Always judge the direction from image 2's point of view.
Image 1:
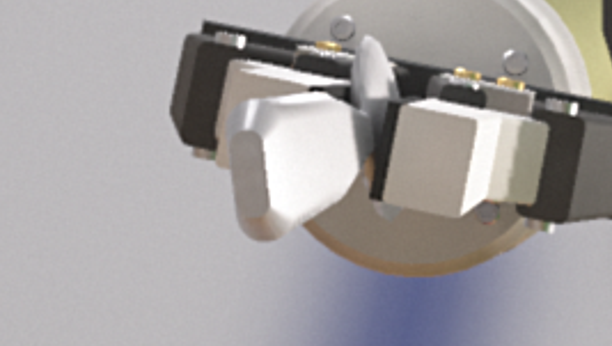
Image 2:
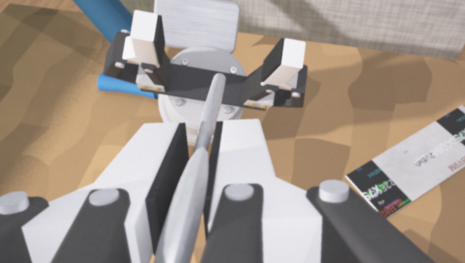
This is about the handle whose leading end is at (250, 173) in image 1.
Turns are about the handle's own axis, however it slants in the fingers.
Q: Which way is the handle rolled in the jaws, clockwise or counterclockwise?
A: Clockwise
